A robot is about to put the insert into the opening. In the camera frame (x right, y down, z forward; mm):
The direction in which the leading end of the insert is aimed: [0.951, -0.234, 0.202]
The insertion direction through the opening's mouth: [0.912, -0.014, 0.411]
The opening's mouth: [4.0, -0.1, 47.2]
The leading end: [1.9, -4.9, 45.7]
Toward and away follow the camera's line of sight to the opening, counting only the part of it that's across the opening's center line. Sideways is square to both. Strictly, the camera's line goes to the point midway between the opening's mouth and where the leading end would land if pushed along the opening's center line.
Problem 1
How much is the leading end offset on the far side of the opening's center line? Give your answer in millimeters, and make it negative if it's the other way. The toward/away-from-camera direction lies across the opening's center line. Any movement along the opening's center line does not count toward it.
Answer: -0.3

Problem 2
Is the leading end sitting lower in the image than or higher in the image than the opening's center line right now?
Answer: higher

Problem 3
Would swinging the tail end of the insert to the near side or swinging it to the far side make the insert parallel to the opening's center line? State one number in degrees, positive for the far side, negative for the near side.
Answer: -12

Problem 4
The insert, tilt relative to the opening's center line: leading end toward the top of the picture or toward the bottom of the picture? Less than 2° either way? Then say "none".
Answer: up
